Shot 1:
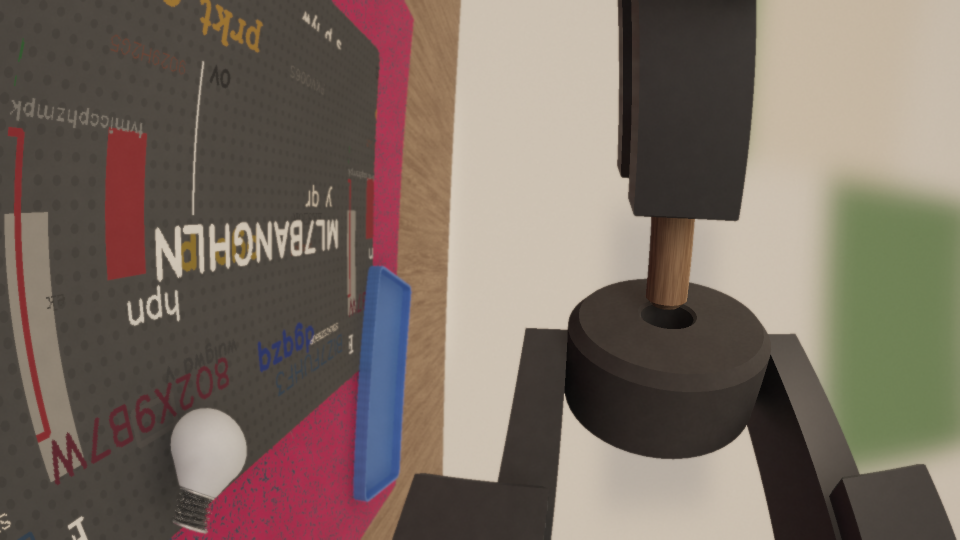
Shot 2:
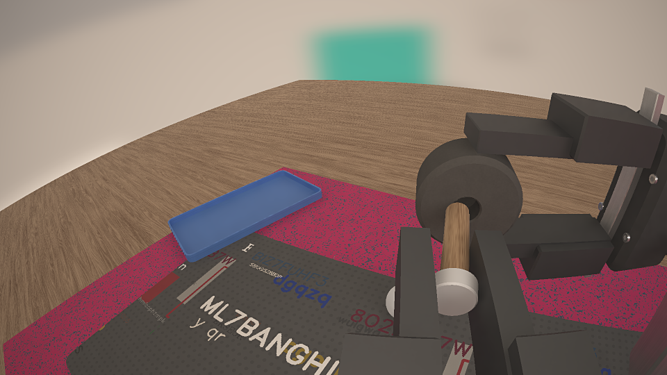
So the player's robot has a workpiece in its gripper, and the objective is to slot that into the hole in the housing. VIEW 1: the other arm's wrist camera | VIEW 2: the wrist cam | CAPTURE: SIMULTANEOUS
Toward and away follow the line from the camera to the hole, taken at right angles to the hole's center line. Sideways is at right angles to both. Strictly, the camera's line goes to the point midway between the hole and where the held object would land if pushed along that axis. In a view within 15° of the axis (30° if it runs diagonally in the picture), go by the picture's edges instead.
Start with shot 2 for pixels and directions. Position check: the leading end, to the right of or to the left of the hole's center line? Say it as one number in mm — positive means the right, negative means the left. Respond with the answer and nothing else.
-3.2
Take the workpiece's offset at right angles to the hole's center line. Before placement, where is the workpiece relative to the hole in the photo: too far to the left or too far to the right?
It's too far to the left.
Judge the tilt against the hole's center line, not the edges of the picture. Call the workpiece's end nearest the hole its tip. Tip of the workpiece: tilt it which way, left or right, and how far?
5° to the left
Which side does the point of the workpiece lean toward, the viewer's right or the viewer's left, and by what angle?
The viewer's right, 5°
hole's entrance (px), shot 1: (667, 313)
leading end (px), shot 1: (665, 304)
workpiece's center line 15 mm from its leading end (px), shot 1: (672, 234)
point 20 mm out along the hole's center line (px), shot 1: (678, 219)
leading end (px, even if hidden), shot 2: (457, 210)
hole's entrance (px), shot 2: (465, 210)
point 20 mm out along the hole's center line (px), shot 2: (471, 245)
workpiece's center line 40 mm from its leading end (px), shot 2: (452, 291)
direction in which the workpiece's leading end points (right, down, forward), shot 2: [0.33, -0.51, 0.79]
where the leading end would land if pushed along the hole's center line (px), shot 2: (457, 209)
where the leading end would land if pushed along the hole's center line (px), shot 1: (665, 306)
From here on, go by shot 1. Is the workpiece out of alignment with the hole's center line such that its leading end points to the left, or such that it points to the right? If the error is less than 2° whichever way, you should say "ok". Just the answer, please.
ok
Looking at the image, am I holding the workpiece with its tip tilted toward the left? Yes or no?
No
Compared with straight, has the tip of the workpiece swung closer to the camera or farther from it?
closer
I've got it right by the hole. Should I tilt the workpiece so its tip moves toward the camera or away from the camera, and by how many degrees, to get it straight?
Tip away from the camera, 5°
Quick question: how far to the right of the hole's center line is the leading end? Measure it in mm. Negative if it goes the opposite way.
-0.7
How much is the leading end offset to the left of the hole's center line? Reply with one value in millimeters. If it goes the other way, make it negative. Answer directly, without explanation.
0.7
